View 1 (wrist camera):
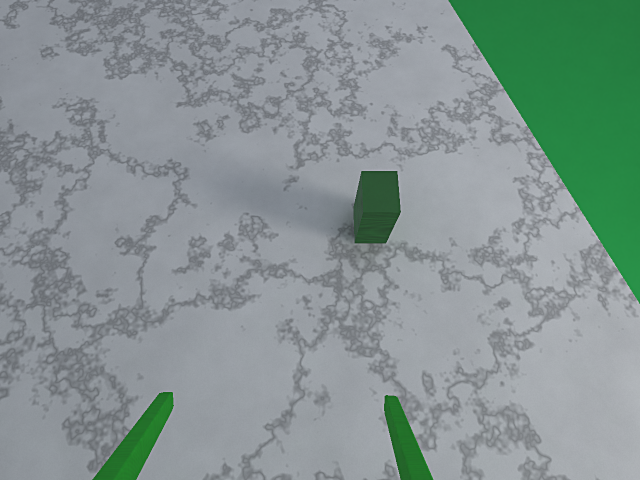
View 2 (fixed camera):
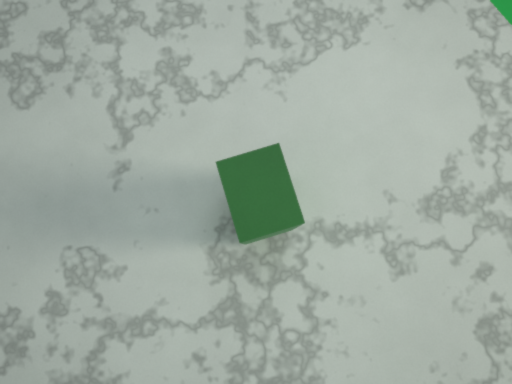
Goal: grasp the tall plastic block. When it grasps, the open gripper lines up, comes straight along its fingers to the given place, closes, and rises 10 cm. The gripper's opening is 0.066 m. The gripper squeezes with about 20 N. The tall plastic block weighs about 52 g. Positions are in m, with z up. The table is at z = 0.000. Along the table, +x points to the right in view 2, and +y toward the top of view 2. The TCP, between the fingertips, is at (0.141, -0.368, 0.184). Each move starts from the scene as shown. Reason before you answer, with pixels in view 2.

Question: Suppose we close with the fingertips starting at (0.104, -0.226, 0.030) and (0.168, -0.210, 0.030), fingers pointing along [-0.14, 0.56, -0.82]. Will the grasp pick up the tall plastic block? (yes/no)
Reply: Open fingertips: (149, 227) and (282, 195)
Their height above the table: 0.030 m
Way in: a finger hits the tall plastic block at (297, 225).
Answer: no

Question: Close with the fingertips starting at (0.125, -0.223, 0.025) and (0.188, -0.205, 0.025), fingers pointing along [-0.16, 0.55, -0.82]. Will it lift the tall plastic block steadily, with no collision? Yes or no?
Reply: Open fingertips: (195, 222) and (322, 185)
Their height above the table: 0.025 m
Way in: clear.
The fingers overlap it by 0.034 m from their tips.
Width at the pads: 0.026 m
Once gripped, the pads press on it head-on.
Weight: about 52 g
Center of mass: (259, 201)
The pads can hold that.
Answer: Yes

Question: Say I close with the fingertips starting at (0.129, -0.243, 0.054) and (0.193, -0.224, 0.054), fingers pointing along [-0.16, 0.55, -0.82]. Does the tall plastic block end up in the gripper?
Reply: Open fingertips: (193, 265) and (346, 220)
Their height above the table: 0.054 m
Way in: clear.
Between the pads: nothing. They close 0.001 m to the side of it.
Answer: No

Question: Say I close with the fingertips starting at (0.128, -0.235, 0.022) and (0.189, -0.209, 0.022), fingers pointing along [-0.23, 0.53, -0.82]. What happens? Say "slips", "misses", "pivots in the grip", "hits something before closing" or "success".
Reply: Open fingertips: (203, 246) and (323, 194)
Their height above the table: 0.022 m
Way in: clear.
The fingers overlap it by 0.022 m from their tips.
Width at the pads: 0.027 m
Once gripped, the pads press on it head-on.
Weight: about 52 g
Center of mass: (259, 201)
The pads can hold that.
Answer: success
